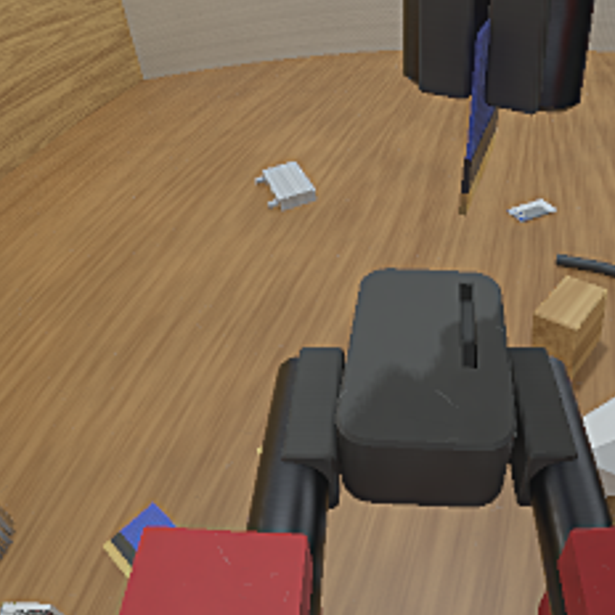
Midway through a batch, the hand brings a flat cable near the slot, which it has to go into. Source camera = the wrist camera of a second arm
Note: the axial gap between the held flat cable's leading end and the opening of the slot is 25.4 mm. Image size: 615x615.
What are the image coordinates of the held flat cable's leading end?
(478, 177)

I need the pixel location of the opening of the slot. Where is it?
(468, 321)

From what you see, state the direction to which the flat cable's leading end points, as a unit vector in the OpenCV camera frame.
[-0.01, 0.64, 0.77]

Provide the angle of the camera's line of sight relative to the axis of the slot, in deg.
51.4

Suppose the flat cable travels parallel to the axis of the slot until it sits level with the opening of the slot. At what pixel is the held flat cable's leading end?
(467, 298)

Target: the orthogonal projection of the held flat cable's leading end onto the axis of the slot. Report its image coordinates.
(480, 195)

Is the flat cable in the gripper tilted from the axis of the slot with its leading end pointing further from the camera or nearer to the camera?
further

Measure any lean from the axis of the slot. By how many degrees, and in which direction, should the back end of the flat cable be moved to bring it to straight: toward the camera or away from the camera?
7.8°, away from the camera

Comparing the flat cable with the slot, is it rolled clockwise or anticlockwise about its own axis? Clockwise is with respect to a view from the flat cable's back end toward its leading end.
clockwise

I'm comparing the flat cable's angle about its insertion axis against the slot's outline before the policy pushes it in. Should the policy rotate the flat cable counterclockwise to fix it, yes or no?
Yes.

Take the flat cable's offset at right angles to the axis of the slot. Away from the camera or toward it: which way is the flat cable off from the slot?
away

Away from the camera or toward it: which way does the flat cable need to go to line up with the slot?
toward

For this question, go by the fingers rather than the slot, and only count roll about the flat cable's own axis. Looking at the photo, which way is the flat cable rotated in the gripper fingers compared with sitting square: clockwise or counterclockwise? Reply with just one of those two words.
counterclockwise

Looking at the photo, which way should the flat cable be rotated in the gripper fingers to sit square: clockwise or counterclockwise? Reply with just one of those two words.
clockwise

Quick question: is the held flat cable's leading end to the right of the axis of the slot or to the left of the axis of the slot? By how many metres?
0.001 m left

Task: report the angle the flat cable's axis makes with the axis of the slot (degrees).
8.0
